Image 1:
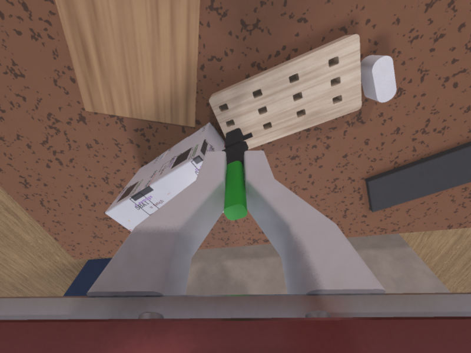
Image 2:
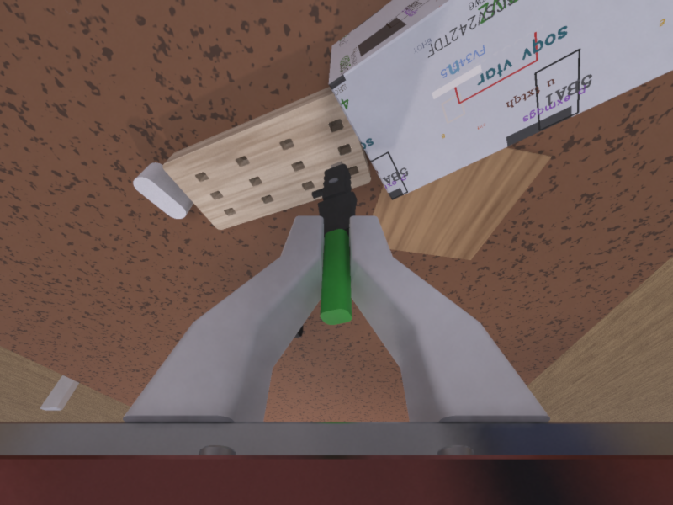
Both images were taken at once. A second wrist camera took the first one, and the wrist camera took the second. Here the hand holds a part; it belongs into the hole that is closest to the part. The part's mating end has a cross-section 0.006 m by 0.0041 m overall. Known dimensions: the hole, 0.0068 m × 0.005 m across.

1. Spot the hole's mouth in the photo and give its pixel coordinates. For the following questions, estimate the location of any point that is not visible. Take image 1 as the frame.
[230, 123]

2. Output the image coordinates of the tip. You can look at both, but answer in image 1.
[234, 131]

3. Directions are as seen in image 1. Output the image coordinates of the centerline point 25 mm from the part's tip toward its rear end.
[235, 145]

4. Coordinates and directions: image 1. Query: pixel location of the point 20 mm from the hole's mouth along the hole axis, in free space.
[229, 132]

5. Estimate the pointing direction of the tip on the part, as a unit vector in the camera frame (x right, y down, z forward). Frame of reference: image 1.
[-0.01, -0.55, 0.83]

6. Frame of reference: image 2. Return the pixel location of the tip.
[337, 166]

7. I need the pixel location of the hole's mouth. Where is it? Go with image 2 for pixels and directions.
[344, 149]

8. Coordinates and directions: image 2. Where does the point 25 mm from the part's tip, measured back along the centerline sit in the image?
[337, 195]

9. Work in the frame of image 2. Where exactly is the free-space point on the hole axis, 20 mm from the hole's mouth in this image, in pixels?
[345, 167]

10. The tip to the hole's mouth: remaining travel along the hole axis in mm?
19 mm

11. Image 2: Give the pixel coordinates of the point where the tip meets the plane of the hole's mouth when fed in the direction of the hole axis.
[337, 149]

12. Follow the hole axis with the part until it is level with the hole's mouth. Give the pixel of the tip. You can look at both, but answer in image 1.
[234, 123]

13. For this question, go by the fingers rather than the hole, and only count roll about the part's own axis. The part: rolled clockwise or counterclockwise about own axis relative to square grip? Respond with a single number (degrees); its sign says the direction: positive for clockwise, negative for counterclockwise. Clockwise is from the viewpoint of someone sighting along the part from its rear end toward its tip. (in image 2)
-22

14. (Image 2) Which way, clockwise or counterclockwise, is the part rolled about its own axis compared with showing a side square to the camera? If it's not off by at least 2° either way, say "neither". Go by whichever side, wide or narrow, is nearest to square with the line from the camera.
Counterclockwise
